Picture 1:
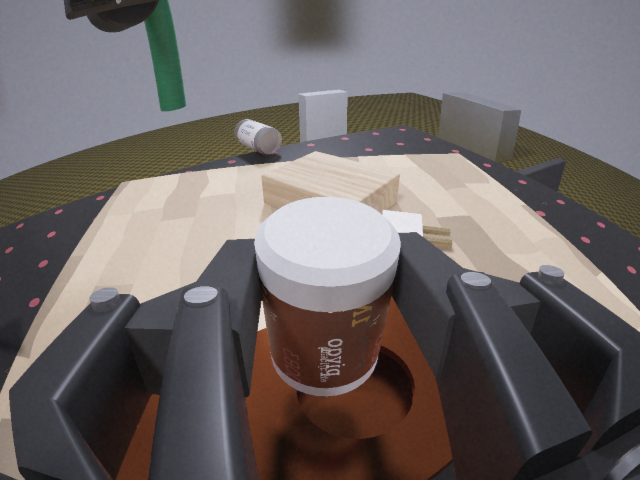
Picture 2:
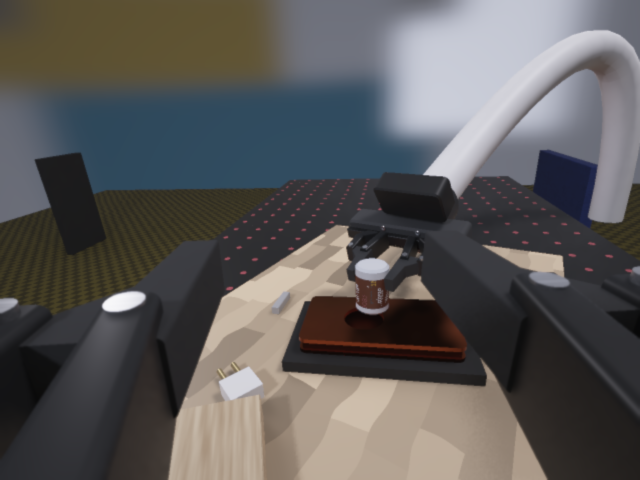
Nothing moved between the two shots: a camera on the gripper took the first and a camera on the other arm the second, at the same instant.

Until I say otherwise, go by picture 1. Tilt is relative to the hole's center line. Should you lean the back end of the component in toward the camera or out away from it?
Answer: away
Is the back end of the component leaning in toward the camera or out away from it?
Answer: toward
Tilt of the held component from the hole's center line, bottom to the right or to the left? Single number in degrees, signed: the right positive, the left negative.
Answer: -1
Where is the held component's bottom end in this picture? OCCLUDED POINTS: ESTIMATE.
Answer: [324, 354]
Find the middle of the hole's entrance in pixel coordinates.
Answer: [356, 385]
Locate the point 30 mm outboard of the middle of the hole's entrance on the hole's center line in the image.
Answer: [364, 317]
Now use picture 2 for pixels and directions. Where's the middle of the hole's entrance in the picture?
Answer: [363, 317]
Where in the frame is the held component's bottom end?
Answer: [372, 307]
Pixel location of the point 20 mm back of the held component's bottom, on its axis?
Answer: [372, 286]
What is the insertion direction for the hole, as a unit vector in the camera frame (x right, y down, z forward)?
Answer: [0.06, 0.93, 0.36]
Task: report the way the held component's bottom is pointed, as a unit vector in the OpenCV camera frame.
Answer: [0.05, 0.94, 0.33]
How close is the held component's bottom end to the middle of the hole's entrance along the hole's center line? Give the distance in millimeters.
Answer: 14.9 mm
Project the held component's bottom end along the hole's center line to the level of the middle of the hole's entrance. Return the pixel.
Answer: [372, 321]
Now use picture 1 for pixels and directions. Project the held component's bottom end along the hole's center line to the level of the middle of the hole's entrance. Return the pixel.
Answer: [324, 383]
